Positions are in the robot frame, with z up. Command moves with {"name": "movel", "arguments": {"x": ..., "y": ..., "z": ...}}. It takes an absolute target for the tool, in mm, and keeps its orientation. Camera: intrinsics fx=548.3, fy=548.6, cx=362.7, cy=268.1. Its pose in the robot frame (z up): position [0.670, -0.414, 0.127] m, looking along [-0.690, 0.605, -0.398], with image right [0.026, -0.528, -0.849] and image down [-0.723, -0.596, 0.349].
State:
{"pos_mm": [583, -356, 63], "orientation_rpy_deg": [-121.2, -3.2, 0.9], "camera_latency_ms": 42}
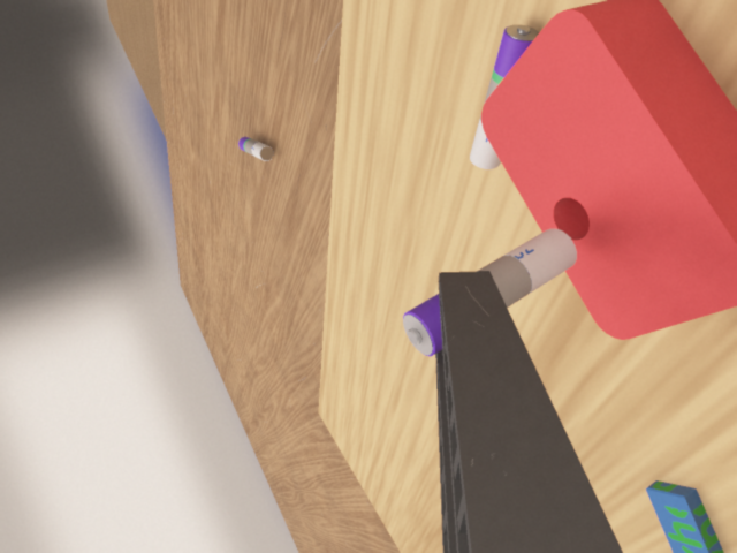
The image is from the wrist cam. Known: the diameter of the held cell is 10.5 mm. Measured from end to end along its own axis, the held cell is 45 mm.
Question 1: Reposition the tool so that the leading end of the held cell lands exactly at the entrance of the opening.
{"name": "movel", "arguments": {"x": 585, "y": -351, "z": 54}}
